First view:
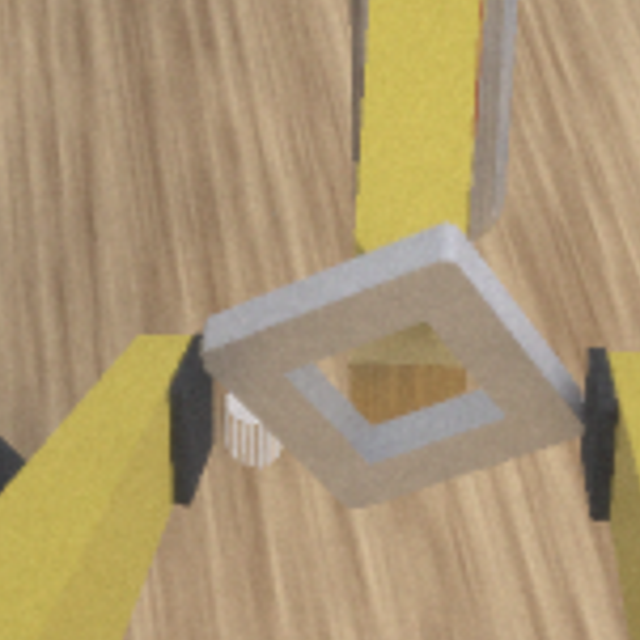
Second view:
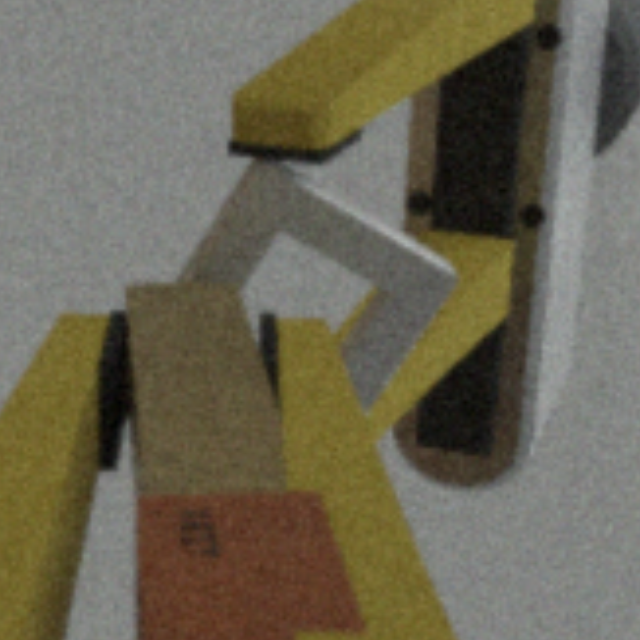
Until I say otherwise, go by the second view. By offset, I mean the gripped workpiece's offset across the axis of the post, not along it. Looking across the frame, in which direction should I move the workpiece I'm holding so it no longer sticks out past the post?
To the left.
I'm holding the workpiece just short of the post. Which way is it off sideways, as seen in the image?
Right.
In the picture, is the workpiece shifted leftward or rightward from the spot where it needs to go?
It's shifted rightward.
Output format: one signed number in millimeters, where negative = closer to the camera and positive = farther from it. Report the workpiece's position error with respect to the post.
4.9
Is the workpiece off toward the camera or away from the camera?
away from the camera
